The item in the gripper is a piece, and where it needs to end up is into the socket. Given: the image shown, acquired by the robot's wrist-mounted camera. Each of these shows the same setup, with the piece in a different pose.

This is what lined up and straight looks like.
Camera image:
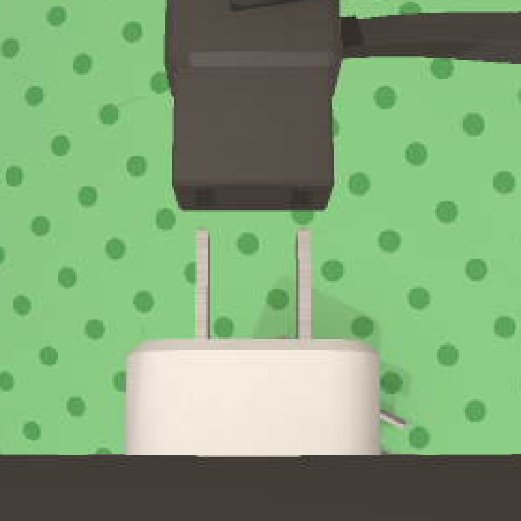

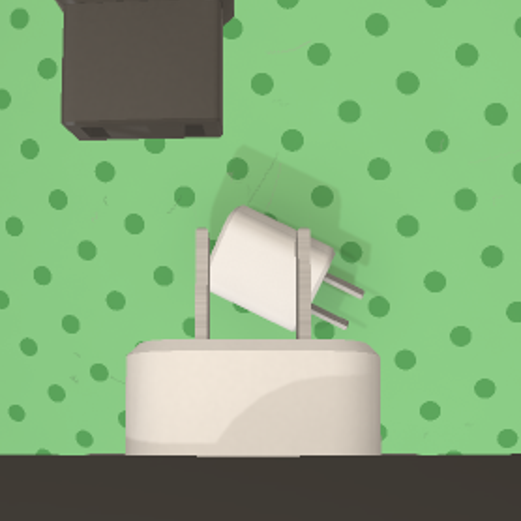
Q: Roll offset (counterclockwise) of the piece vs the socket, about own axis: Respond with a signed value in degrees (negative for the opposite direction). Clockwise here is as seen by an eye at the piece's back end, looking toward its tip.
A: 0
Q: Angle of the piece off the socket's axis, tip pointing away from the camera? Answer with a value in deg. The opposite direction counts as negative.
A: 11
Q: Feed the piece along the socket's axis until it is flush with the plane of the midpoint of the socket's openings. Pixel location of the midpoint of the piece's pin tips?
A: [252, 129]

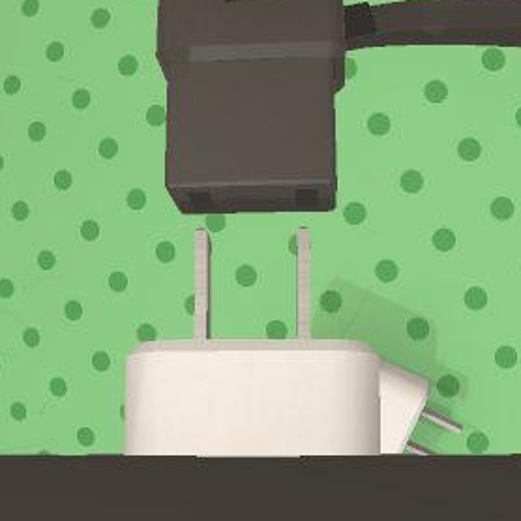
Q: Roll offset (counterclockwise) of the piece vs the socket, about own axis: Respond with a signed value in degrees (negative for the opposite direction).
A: -3
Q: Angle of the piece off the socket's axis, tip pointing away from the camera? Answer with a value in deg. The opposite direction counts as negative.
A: 0
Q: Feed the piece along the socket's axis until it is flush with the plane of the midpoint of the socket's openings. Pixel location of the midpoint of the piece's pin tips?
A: [253, 214]
